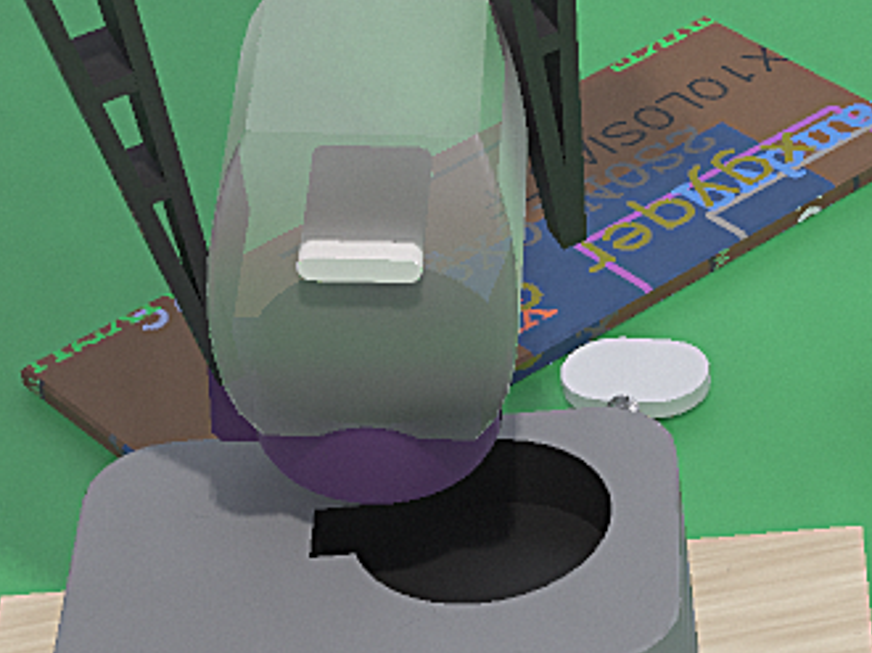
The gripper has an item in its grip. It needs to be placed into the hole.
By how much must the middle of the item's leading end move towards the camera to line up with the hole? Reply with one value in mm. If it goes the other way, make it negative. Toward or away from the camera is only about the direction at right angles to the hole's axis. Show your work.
Lower end at (378,424), hole at (481,519)
Gap along the axis ≈ 7.0 mm
Pushed straight in, it lands at (386,471)
Its miss has a component of 62.9 px away from the camera
Scale that way ≈ 5.24 px/mm
Offset = 62.9 / 5.24 = 12.0 mm
=> 12.0
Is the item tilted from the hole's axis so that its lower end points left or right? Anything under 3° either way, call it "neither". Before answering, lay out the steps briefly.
Lower end at (378,424)
50 mm back along its center line: (370,77)
If it were straight, that would be at (317,59)
The difference has a component of 49.6 px right
At about 9.22 px/mm, that's 49.6 / 9.22 = 5.4 mm
Its back end leans asin(5.4 / 50) = 6° that way, so its lower end points left
=> Left
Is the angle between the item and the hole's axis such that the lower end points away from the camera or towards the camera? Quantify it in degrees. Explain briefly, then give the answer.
If it were straight, the item would be seen about 54° from end-on
It's seen about 49° from end-on
Its back end leans 54 - 49 = 5° towards the camera, so its lower end points away from the camera
=> Away, 5°
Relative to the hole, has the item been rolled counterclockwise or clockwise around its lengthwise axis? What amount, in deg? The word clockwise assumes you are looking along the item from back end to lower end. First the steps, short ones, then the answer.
Across its lower end, its midline runs from (242,421) to (514,427)
Matched to the hole, that would run from (242,423) to (514,425)
So it's rolled about 1° clockwise
=> Clockwise, 1°
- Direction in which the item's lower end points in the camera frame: [-0.03, 0.80, 0.60]
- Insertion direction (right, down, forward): [0.09, 0.84, 0.54]
